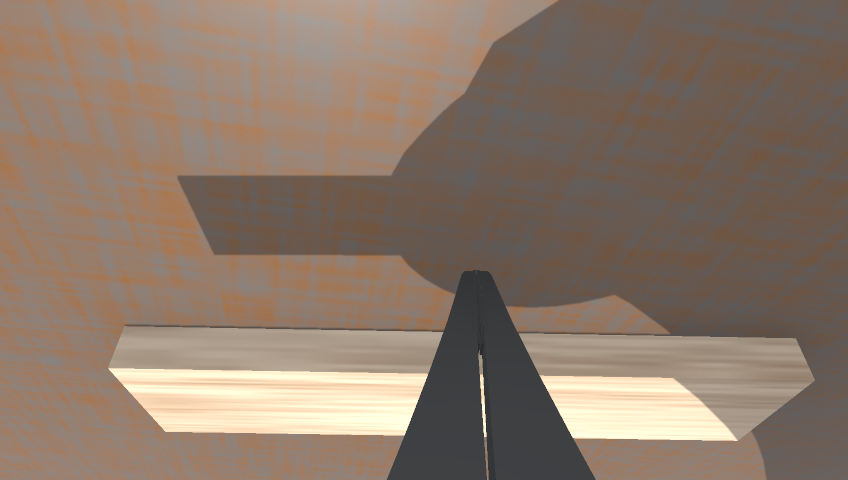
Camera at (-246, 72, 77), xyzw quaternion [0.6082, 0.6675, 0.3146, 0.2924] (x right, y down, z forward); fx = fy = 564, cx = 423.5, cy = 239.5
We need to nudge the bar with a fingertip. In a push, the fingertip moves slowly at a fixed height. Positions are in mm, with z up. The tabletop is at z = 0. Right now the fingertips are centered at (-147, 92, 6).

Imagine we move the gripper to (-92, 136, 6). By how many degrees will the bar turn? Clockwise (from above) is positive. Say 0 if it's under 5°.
16

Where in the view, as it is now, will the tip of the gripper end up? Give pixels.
(593, 391)
